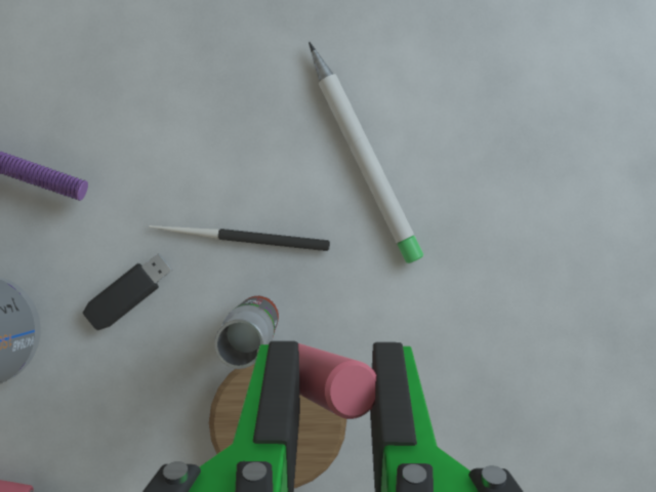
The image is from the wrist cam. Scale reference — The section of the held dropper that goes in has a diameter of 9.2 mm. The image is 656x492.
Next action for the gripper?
Tilt the held dropper's back end 17 deg left and 2 deg down in the image, pivoting on its leading end. Move the held dropper 9 mm left. Then guide it straight in.

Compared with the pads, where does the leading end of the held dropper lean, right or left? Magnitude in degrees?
left, 20 deg
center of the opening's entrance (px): [238, 344]
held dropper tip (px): [259, 351]
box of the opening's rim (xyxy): [217, 322, 260, 365]
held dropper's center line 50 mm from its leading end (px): [300, 368]
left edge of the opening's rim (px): [217, 344]
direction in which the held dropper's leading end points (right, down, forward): [-0.34, 0.05, 0.94]

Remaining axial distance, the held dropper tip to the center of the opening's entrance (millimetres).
Unclear from nearly end-on: roughly 0 to 24 mm. A side view would help.
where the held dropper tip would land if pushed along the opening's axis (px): [261, 346]
